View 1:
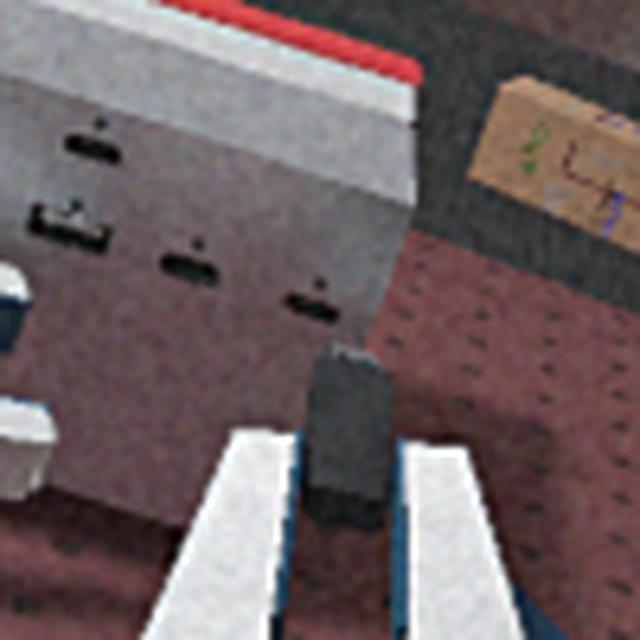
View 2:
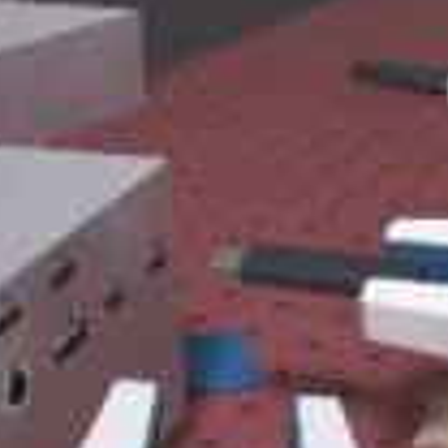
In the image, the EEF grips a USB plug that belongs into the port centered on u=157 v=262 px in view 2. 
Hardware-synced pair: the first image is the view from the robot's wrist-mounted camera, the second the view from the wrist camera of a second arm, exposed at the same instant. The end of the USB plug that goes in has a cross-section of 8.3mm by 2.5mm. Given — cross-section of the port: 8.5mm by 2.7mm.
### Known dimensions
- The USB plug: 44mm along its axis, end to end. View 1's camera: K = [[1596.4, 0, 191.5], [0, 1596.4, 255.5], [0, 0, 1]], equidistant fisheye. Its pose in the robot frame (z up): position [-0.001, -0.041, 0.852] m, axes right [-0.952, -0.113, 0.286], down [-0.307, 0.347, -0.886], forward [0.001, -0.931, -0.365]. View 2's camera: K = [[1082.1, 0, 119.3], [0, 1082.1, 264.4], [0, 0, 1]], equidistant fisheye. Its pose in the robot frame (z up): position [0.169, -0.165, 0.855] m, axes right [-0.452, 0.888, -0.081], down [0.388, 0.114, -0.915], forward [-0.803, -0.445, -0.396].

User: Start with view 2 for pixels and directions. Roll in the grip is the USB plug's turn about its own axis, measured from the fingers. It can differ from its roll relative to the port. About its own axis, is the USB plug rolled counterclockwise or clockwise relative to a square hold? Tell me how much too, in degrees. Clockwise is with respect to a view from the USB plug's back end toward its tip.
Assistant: Can't tell exactly from this view: somewhere between 19° clockwise and 9° counterclockwise. I'd look again from closer, or from another side.

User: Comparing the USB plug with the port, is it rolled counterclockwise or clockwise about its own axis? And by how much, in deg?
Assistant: Can't tell exactly from this view: probably between 4° clockwise and 24° counterclockwise. A closer look or another angle would help.

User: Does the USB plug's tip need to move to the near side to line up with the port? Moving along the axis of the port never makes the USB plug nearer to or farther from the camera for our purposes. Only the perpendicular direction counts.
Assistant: Yes

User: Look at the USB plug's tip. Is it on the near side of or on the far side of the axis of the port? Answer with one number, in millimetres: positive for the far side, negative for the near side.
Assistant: 7

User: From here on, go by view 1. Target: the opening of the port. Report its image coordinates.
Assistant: [311, 308]

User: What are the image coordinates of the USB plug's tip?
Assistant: [353, 356]

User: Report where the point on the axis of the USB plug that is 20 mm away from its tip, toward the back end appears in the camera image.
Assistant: [349, 418]

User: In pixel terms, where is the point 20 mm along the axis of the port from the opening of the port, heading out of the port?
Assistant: [304, 363]

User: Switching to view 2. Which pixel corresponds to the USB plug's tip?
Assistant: [216, 258]

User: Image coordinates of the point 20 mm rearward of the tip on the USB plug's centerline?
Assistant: [305, 269]

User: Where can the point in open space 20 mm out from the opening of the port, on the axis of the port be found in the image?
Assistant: [245, 273]

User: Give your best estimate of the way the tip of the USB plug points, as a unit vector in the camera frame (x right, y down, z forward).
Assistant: [-0.89, -0.11, 0.44]

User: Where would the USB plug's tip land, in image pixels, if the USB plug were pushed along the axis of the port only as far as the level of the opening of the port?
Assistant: [171, 253]

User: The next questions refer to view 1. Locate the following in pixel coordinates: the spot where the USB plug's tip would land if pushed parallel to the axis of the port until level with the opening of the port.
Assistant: [354, 327]

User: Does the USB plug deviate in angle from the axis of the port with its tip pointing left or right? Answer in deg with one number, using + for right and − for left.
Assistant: 0

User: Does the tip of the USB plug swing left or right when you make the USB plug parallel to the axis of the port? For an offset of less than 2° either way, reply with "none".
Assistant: none
